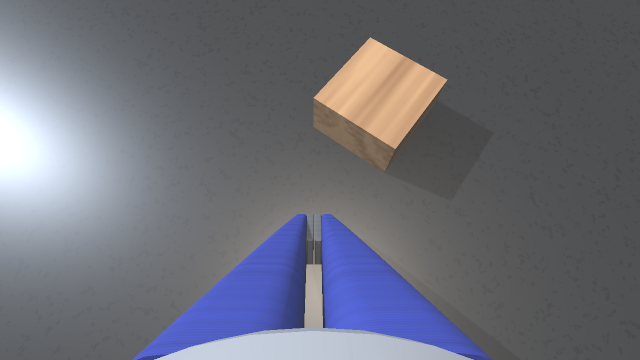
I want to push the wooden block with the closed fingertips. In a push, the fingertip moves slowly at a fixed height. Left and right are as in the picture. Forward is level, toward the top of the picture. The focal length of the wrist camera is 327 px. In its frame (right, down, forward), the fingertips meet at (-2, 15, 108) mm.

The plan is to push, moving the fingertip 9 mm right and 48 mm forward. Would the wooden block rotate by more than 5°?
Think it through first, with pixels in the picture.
The push goes from (314, 225) to (337, 105).
In the picture, it goes mostly up.
The center of mass is at (377, 104). Projected to the push's height, it's at (375, 110).
The push's line passes left of the center of mass.
Pushing up, left of the center of mass, turns it clockwise.
Answer: Yes

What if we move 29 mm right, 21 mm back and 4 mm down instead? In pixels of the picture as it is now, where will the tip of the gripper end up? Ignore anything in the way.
(406, 294)
